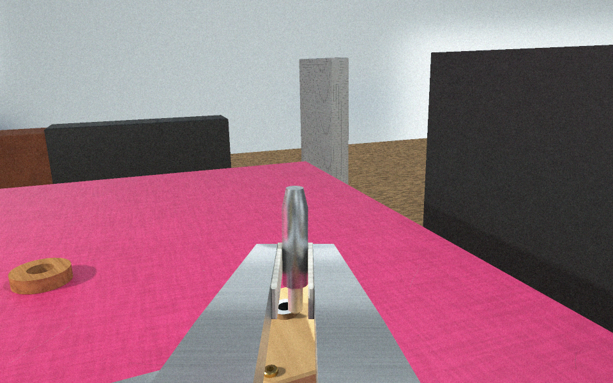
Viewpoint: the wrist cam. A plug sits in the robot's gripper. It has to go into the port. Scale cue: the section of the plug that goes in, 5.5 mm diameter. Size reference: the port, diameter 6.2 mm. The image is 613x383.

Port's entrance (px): x=285, y=306
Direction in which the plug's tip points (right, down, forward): [0.00, 0.97, 0.25]
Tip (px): x=295, y=311
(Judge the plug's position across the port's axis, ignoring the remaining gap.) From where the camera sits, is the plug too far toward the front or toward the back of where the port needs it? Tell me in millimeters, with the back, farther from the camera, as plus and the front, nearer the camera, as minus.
-7.6 mm
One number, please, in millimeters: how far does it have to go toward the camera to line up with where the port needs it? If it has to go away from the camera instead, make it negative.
-7.6 mm
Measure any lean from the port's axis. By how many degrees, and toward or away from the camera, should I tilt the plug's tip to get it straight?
1.7 degrees, away from the camera.
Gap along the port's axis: 1.9 mm
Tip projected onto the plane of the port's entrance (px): x=296, y=315
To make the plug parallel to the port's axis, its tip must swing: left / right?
Right
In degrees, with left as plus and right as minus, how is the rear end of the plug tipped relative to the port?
-5.5°
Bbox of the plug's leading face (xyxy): [290, 308, 300, 313]
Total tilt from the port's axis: 5.7°
